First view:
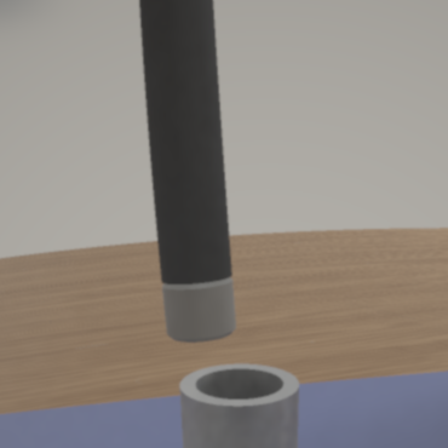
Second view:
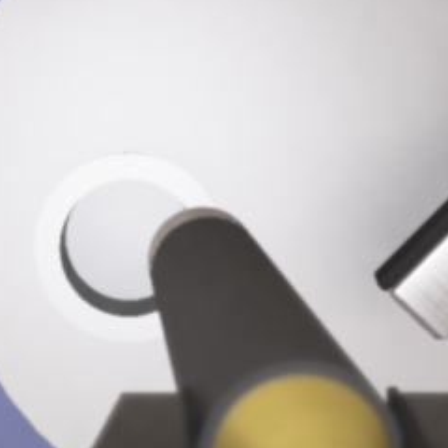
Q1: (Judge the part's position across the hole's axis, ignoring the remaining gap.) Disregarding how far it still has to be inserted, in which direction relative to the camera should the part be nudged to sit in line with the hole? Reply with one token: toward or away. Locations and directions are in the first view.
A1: away

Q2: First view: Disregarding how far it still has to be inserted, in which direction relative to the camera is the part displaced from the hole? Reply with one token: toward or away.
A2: toward

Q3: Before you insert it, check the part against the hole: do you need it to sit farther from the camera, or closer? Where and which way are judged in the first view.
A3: Farther

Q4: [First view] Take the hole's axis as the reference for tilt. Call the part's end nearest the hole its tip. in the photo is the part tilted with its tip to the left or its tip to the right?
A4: right

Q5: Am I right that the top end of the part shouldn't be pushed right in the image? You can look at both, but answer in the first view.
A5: No

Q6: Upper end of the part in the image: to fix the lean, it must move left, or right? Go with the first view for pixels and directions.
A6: right

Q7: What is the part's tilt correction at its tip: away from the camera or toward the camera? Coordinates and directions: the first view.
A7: The tip needs 2° away from the camera.

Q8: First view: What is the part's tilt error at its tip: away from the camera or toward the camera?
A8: The tip is off by 2° toward the camera.

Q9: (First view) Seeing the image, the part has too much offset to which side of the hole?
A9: The left

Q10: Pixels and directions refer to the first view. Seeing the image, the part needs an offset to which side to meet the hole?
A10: The right
